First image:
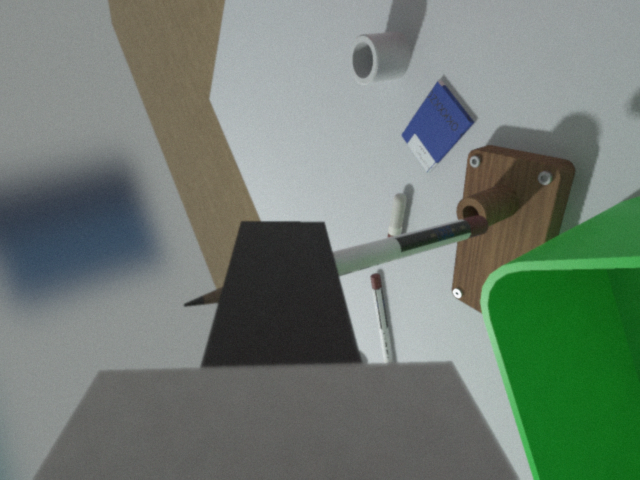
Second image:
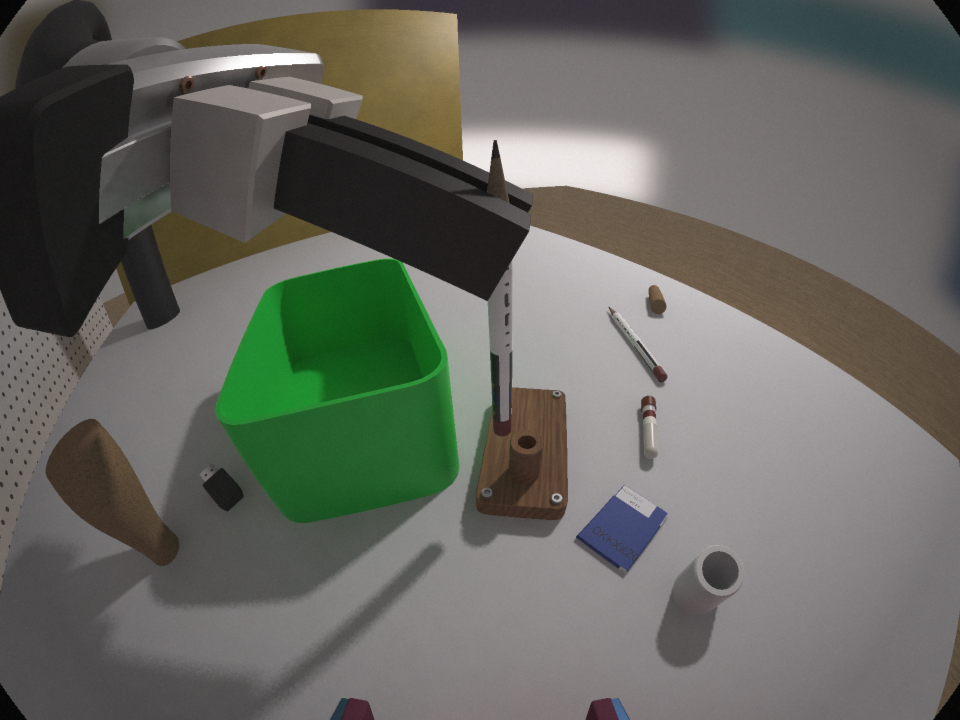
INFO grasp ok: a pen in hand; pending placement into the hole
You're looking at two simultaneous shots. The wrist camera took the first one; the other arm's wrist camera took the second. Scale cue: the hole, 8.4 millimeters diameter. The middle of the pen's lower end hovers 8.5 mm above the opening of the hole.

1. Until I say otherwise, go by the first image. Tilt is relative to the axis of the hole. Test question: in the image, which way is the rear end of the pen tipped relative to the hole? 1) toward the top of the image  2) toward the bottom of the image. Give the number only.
1

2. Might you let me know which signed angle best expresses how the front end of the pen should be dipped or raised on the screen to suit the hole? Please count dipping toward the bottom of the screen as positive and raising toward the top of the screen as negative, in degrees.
-6°

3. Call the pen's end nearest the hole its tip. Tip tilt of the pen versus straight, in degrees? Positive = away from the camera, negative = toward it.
+5°

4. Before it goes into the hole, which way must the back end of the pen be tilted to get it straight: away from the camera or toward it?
The back end must be tilted 5° away from the camera.

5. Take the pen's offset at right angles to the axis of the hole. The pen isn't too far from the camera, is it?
No, it isn't.

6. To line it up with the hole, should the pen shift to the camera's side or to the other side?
the other side

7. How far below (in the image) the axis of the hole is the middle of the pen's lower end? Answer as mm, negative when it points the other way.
5.4

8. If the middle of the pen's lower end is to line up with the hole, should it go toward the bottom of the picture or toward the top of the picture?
Up
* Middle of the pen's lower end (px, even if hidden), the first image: (480, 224)
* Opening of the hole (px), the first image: (470, 214)
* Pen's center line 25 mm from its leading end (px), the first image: (437, 236)
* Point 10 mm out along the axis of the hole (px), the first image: (454, 221)
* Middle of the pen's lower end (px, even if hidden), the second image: (502, 430)
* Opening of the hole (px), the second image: (527, 441)
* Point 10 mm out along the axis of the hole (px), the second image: (528, 426)
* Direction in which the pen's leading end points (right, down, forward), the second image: [0.05, 0.74, 0.67]
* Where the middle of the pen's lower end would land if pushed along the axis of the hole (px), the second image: (502, 443)
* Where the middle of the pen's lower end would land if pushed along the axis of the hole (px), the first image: (494, 218)

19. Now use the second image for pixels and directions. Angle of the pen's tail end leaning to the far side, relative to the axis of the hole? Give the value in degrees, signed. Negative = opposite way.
-7

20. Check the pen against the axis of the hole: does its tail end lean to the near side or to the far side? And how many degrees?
7° to the near side
